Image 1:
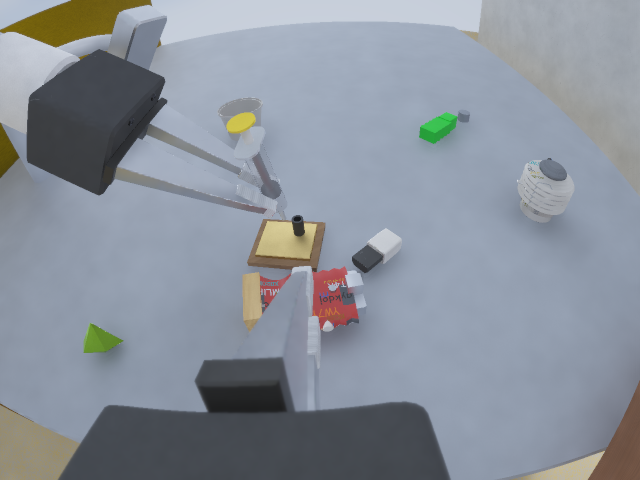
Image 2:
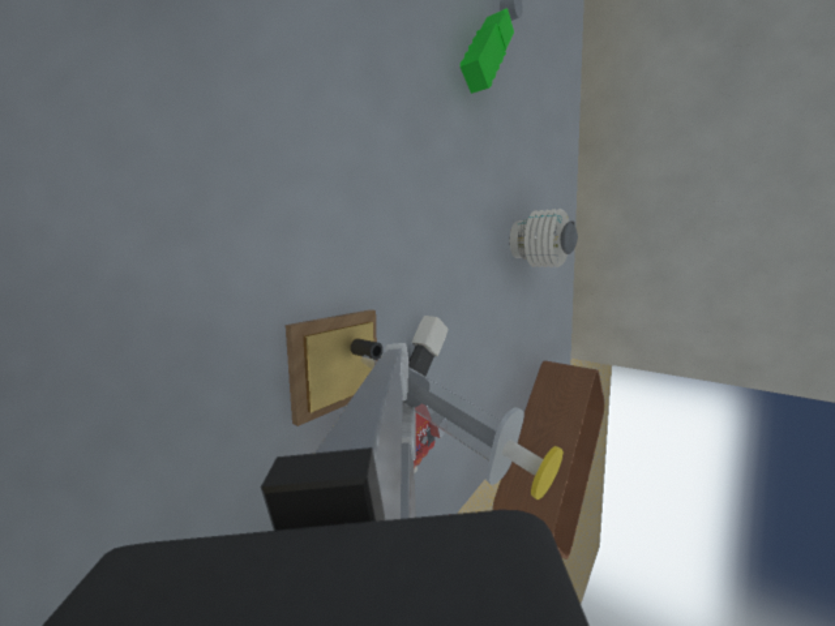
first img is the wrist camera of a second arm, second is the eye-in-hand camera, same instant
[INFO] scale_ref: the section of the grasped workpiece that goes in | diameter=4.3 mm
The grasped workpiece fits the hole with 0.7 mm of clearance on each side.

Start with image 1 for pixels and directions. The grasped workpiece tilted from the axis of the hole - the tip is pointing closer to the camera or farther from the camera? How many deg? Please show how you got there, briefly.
If it were straight, the grasped workpiece would be seen about 48° from end-on
It's seen about 40° from end-on
Its back end leans 48 - 40 = 8° closer to the camera, so its tip points farther from the camera
=> 8 degrees farther
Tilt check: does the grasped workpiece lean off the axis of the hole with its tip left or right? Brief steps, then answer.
Tip at [284, 218]
50 mm back along its center line: [263, 172]
If it were straight, that would be at [274, 162]
The difference has a component of 11.9 px left
At about 1.57 px/mm, that's 11.9 / 1.57 = 7.6 mm
Its back end leans asin(7.6 / 50) = 9° that way, so its tip points right
=> right
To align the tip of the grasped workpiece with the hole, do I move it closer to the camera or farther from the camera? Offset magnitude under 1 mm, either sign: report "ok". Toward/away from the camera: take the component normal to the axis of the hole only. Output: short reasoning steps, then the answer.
Image 1: tip at [284, 218], hole at [297, 218]
Image 2: tip at [363, 358], hole at [376, 351]
Let g be the gap along the axis, d the offset away from image 1's camera, and s the offset to the right in image 1
s ≈ -9.5 mm
In image 1 it looks 1.7 mm out along the axis: 0.73 g + 0.68 d + 0.02 s = 1.7
In image 2 it looks -5.0 mm out along the axis: 0.73 g - 0.44 d + 0.52 s = -5.0
Solving: g = 1.0 mm, d = 1.7 mm
=> closer
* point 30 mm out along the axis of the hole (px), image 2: [426, 362]
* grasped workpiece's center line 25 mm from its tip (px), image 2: [400, 381]
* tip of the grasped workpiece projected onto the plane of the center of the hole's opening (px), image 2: [362, 358]
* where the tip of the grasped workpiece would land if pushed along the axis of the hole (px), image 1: [284, 219]
